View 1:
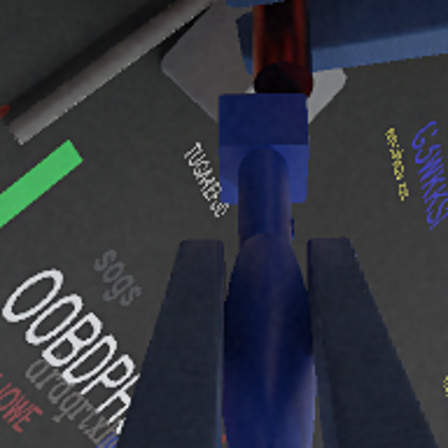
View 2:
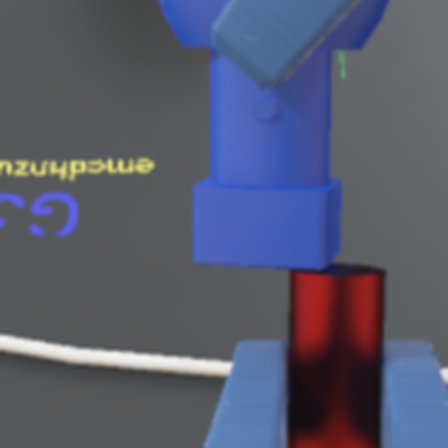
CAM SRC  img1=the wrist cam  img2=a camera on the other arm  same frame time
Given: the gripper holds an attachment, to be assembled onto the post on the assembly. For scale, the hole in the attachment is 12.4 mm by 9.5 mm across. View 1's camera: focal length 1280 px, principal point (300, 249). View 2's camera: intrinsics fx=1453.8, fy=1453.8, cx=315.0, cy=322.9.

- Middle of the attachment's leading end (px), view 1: (262, 123)
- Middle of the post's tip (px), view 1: (283, 85)
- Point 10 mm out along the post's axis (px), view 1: (285, 143)
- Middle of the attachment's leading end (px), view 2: (269, 258)
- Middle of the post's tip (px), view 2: (337, 269)
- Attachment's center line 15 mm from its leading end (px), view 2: (270, 133)
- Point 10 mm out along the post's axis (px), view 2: (339, 184)
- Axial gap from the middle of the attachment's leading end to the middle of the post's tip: 0.4 mm
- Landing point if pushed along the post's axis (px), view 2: (268, 261)
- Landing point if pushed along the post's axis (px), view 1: (262, 121)

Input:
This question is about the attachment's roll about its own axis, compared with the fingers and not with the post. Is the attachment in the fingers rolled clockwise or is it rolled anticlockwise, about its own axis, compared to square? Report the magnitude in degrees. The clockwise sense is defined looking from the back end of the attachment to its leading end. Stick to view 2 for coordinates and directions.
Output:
0°

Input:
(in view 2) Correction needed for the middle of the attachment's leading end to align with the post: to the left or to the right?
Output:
Right

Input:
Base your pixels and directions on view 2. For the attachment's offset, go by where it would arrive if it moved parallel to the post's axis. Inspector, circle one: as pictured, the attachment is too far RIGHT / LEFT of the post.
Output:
Left

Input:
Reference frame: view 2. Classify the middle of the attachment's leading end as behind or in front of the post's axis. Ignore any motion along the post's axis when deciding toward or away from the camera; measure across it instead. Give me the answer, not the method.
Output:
Behind

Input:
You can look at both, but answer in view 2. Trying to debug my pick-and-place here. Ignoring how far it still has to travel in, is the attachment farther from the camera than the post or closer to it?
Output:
Farther

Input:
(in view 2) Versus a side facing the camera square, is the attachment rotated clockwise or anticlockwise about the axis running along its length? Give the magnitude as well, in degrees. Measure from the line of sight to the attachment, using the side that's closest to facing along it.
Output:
Clockwise, 11°

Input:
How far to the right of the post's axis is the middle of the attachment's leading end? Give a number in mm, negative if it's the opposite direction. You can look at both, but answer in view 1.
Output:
-3.2
